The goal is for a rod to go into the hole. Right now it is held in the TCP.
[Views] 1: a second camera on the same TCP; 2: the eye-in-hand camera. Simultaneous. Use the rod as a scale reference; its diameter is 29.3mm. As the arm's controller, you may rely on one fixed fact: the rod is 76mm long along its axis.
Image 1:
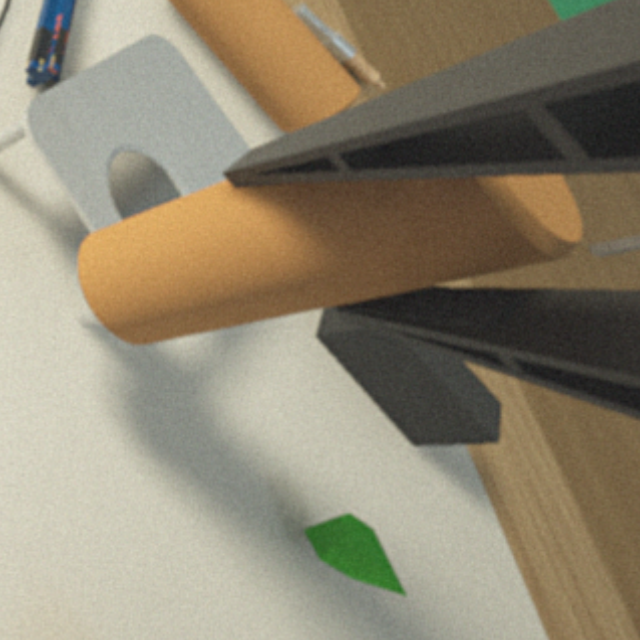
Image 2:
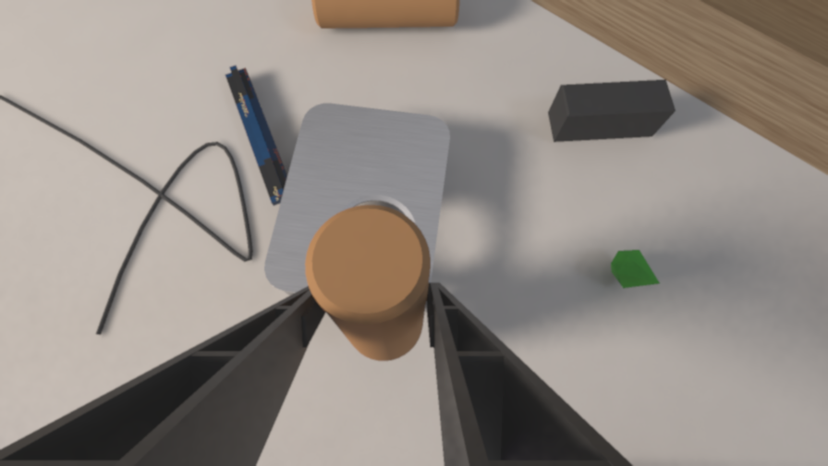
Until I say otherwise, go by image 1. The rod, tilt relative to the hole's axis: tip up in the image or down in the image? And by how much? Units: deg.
down, 0.4°
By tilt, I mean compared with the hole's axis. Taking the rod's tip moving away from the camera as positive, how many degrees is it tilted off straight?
-1.6°
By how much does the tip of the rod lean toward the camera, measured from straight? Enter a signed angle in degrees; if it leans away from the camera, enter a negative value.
1.6°
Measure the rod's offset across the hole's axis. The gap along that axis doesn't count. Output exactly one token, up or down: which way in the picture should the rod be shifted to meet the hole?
up
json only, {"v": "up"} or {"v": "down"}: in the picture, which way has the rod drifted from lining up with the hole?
{"v": "down"}
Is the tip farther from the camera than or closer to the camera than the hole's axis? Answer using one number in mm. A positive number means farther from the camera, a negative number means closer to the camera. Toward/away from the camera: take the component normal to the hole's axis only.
-32
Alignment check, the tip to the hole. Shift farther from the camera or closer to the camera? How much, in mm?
farther, 32 mm
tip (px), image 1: [115, 287]
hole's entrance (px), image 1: [153, 199]
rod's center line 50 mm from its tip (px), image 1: [339, 221]
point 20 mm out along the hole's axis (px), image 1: [222, 172]
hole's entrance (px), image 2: [374, 233]
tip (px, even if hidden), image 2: [384, 322]
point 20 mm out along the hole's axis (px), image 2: [369, 215]
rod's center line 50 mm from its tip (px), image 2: [375, 288]
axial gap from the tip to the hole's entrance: 1 mm
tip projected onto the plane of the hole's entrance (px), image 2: [384, 322]
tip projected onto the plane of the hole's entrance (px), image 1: [114, 288]
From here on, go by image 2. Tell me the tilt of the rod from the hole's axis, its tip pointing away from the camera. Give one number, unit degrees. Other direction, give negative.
-1.5
